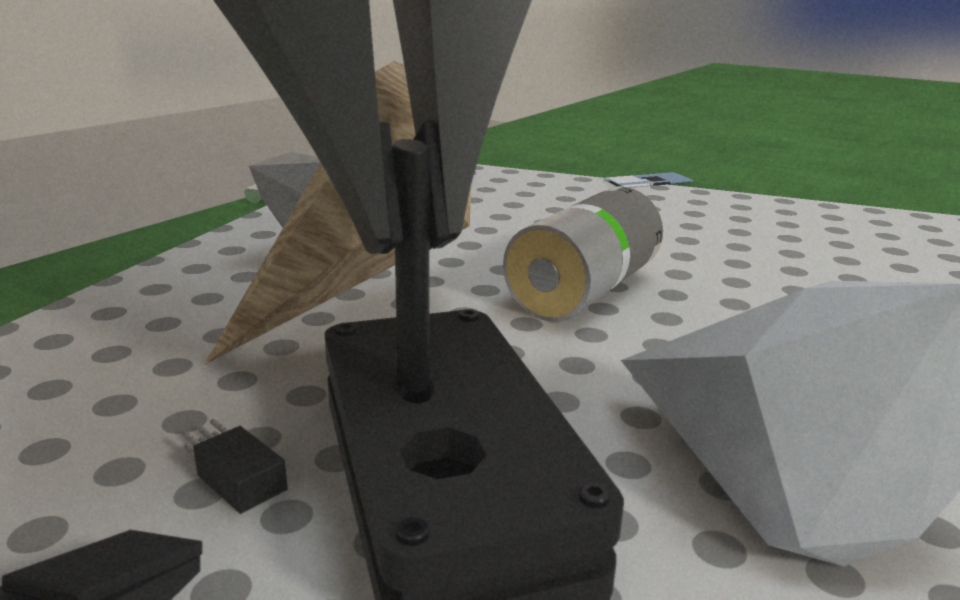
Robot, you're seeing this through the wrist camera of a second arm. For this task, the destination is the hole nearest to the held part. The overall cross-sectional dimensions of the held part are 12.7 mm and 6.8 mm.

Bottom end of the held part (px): x=413, y=378
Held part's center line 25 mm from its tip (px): x=412, y=274
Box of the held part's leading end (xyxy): [397, 365, 429, 393]
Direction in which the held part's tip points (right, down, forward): [-0.03, 0.92, 0.40]
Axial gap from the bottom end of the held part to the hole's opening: 1.8 mm
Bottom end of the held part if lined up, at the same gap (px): x=413, y=379
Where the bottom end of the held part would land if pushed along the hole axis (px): x=413, y=385
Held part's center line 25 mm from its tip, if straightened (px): x=411, y=274
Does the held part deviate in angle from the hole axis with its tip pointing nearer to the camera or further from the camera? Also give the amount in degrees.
0°
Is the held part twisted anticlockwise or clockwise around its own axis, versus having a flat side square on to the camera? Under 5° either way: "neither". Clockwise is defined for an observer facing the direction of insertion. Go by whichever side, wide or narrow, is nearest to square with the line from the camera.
Anticlockwise
